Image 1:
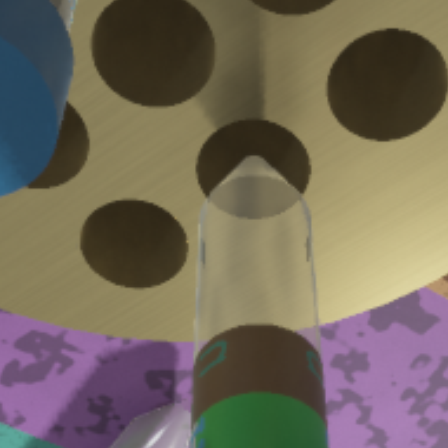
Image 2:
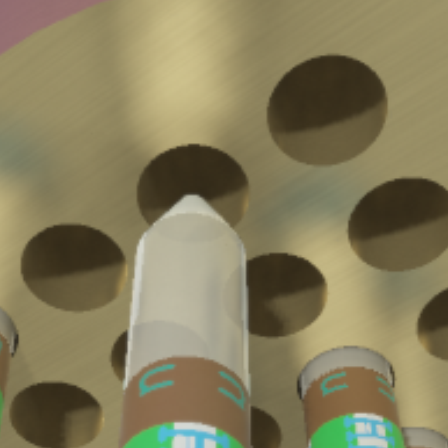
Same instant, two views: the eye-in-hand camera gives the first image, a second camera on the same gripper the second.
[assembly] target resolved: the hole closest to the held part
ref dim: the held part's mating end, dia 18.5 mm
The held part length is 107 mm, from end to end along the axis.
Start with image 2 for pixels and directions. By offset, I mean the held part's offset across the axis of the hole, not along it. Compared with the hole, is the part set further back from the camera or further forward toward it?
Further back
